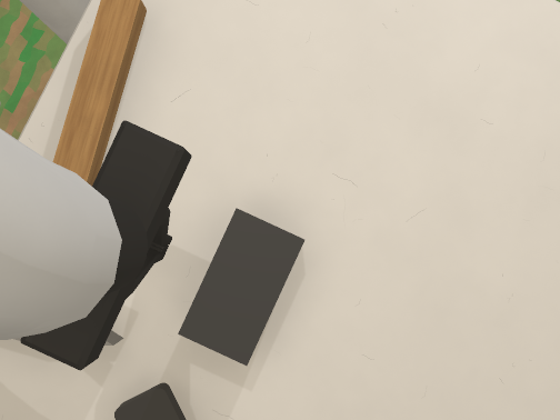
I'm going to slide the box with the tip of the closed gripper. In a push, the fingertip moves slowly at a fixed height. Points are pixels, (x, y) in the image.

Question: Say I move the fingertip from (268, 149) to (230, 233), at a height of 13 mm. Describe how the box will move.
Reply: It slides, and turns counterclockwise by about 15° (seen from above).
